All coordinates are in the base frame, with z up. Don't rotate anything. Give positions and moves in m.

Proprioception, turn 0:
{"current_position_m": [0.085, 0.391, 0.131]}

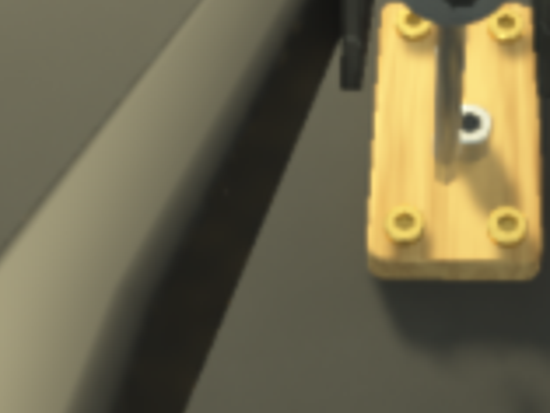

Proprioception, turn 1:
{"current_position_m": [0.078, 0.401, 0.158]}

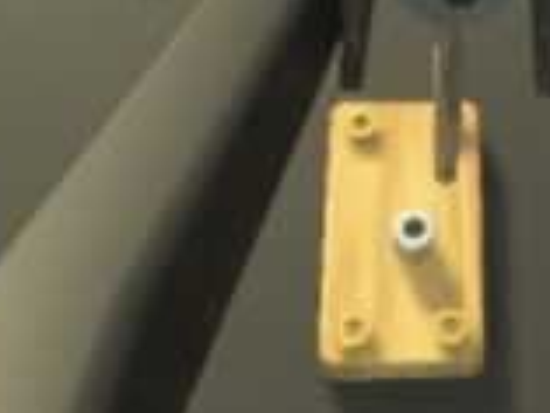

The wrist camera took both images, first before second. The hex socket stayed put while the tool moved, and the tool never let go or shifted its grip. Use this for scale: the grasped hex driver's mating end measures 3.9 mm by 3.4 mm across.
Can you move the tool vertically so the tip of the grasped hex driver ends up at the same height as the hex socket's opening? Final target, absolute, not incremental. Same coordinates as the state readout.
[0.078, 0.401, 0.129]
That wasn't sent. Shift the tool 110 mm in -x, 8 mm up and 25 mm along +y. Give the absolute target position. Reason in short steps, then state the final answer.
Now at [0.078, 0.401, 0.158]
Move by [-0.110, 0.025, 0.008]
x: 0.078 - 0.110 = -0.032
y: 0.401 + 0.025 = 0.426
z: 0.158 + 0.008 = 0.166
=> [-0.032, 0.426, 0.166]
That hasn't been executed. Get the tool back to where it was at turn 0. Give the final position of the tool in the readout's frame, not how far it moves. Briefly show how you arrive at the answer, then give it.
Now at [0.078, 0.401, 0.158]
Move by [0.007, -0.010, -0.027]
x: 0.078 + 0.007 = 0.085
y: 0.401 - 0.010 = 0.391
z: 0.158 - 0.027 = 0.131
=> [0.085, 0.391, 0.131]
